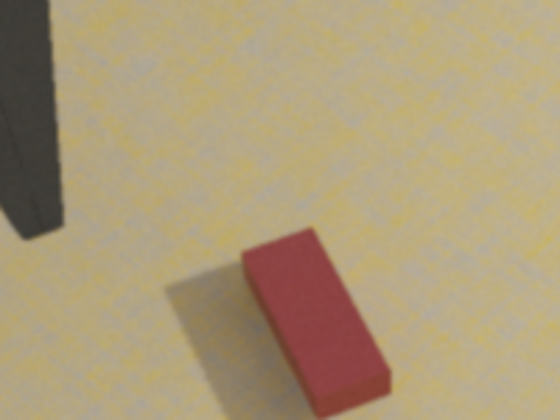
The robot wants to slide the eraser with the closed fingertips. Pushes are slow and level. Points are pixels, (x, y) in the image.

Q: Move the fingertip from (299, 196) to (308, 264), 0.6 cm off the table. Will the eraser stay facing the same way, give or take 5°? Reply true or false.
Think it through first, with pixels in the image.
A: In the image, it goes mostly down.
The center of mass is at (315, 322).
The push's line passes through the center of mass.
Pushing down, through the center of mass, slides it with almost no turn.
Answer: true
